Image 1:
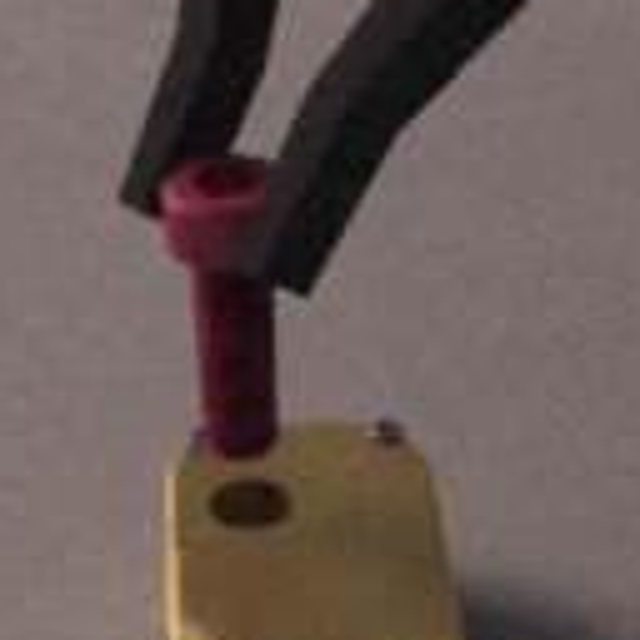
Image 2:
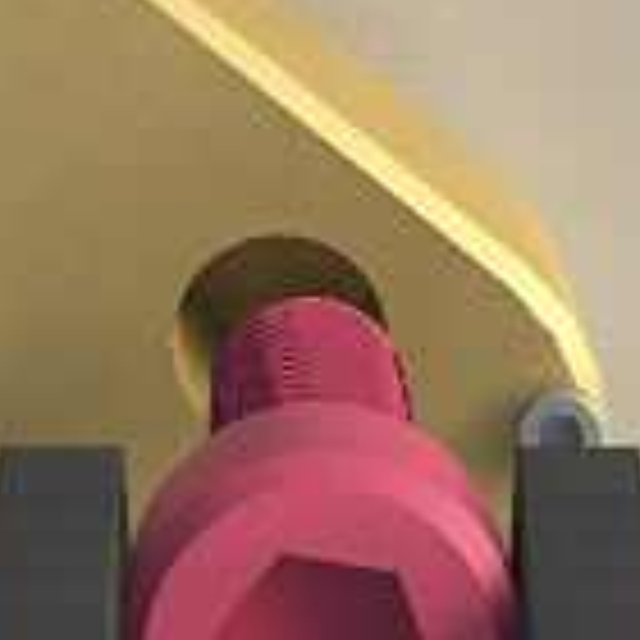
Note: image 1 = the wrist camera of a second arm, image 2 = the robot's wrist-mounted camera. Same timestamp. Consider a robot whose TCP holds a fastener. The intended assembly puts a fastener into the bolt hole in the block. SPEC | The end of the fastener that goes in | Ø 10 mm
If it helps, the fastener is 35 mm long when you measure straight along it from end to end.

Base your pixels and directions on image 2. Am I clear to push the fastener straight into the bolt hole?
Not yet. Move the fastener 2 mm to the left. Then slide it straight in.
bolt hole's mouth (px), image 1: (250, 503)
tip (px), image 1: (241, 442)
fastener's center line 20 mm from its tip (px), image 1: (233, 301)
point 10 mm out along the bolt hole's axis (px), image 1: (248, 438)
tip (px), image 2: (308, 392)
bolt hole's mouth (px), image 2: (280, 342)
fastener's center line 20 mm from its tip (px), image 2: (315, 527)
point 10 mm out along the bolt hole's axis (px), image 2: (278, 399)
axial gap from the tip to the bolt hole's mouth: 9 mm
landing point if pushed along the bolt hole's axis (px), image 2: (308, 341)
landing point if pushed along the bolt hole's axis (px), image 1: (243, 498)
